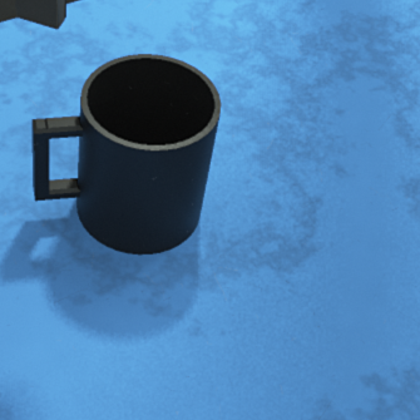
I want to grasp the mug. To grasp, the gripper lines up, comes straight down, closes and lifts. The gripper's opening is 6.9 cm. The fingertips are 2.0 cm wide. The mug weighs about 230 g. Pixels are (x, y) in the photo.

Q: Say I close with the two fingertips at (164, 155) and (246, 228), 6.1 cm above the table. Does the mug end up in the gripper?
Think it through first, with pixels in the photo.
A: Way in: clear.
The fingers overlap it by 3.1 cm from their tips.
Width at the pads: 0.4 cm
Once gripped, the pads press on it about 5° from head-on.
Weight: about 230 g
Center of mass: (133, 164), 4.1 cm horizontally from the middle of where it's gripped
The pads can hold that.
Answer: Yes
